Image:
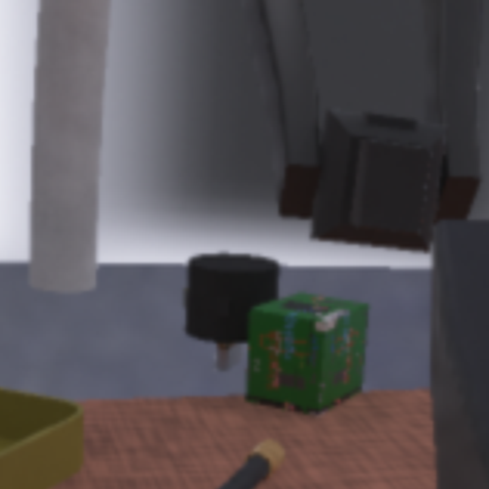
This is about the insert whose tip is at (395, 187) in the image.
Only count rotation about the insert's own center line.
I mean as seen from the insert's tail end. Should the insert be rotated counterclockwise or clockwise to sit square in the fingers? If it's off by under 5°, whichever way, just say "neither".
neither
